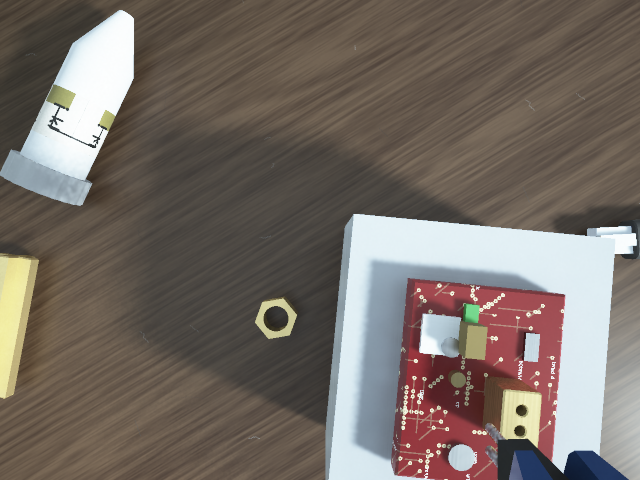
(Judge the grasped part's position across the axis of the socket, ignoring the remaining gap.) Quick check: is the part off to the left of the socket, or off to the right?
It's off to the left.
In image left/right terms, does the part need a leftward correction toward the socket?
No
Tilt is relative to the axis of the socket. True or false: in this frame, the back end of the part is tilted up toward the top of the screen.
False
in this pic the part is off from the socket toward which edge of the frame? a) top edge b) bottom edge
a
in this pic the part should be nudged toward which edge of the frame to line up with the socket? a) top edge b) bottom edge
b
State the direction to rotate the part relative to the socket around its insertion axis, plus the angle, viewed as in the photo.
clockwise, 7°
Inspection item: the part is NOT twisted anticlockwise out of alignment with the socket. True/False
False
